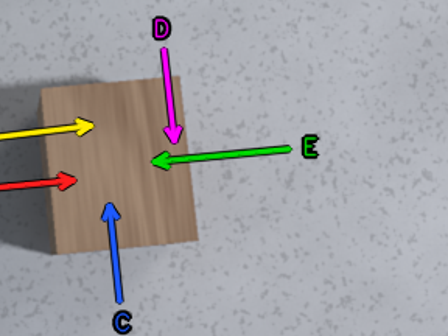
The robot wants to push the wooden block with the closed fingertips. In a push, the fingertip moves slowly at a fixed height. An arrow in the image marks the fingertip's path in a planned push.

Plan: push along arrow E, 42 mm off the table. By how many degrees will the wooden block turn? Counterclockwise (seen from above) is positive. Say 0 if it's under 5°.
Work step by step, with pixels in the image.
The push goes from (288, 149) to (154, 161).
In the image, it goes mostly left.
The center of mass is at (111, 171). Projected to the push's height, it's at (117, 166).
The push's line passes through the center of mass.
Pushing left, through the center of mass, slides it with almost no turn.
Answer: 0
